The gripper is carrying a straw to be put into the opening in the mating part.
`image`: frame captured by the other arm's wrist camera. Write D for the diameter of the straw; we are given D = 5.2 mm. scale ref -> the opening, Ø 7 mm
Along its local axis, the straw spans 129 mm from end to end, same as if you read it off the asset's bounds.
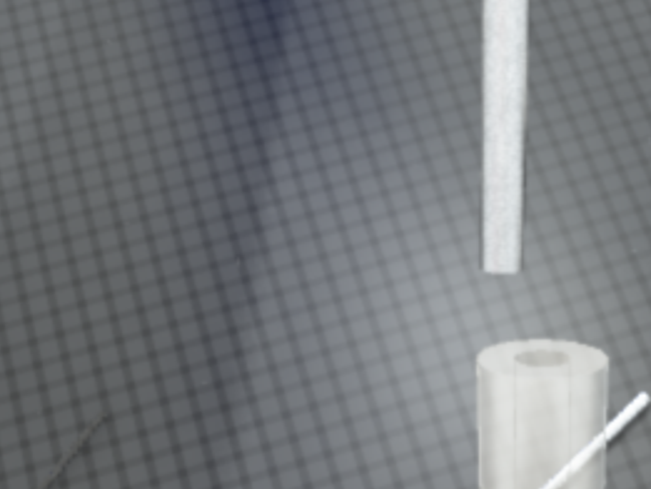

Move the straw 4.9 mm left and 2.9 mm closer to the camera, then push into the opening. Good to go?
Not yet. That move goes the wrong way. Shift the straw 4.9 mm right and 2.9 mm closer to the camera. Then push it straight in.
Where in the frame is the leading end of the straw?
(501, 268)
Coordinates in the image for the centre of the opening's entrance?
(542, 358)
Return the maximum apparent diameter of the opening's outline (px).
57
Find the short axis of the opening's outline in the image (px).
17
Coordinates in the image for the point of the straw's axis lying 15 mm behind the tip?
(504, 135)
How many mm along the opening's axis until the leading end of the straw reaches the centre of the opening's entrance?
10.1 mm
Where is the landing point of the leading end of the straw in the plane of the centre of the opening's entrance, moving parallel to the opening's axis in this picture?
(502, 350)
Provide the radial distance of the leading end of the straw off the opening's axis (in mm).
5.7
